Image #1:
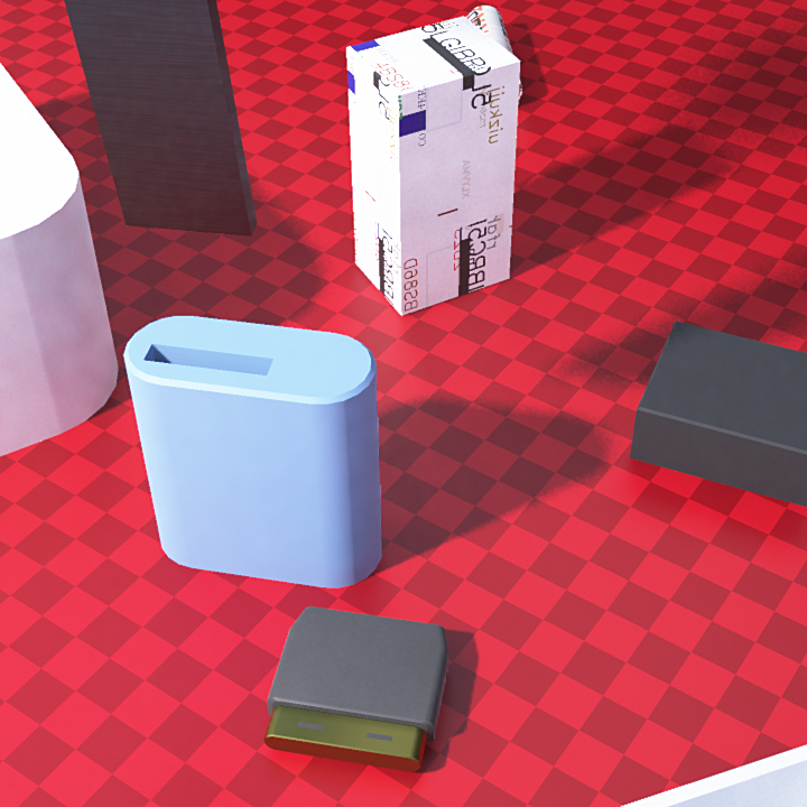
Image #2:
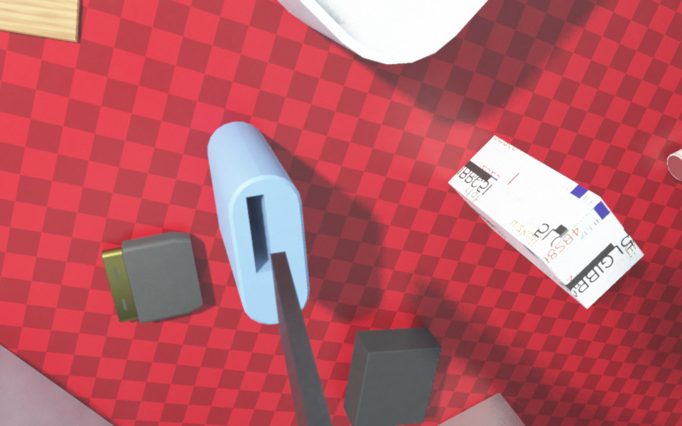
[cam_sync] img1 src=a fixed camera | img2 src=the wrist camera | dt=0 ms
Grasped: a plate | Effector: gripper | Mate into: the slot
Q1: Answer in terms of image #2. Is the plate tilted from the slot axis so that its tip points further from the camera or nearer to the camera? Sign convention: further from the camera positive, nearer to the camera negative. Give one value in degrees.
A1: 3
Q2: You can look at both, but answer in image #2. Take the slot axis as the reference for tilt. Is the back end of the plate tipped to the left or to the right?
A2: left
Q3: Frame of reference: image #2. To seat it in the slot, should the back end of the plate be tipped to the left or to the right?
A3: right
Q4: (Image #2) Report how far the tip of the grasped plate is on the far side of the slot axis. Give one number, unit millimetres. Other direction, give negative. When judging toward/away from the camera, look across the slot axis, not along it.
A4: 0.5
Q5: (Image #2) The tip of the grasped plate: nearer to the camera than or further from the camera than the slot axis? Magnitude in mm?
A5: further, 0.5 mm
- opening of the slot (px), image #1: (208, 359)
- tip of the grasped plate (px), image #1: (191, 225)
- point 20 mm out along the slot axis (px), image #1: (197, 282)
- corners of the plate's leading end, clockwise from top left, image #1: (132, 213), (257, 223), (251, 237), (126, 226)
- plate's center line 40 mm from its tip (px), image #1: (149, 40)
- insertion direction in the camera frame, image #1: [0.01, 0.74, 0.67]
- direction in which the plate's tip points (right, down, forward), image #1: [0.06, 0.68, 0.73]
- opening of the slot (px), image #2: (259, 235)
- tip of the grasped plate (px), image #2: (282, 294)
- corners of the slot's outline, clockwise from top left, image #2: (245, 197), (263, 194), (273, 270), (256, 273)
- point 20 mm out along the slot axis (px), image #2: (273, 266)
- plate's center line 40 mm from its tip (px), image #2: (305, 395)
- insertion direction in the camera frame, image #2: [-0.30, -0.40, 0.87]
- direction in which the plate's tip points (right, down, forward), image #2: [-0.20, -0.39, 0.90]
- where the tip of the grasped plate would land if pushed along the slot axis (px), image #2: (258, 237)
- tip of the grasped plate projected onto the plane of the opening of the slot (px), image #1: (210, 361)
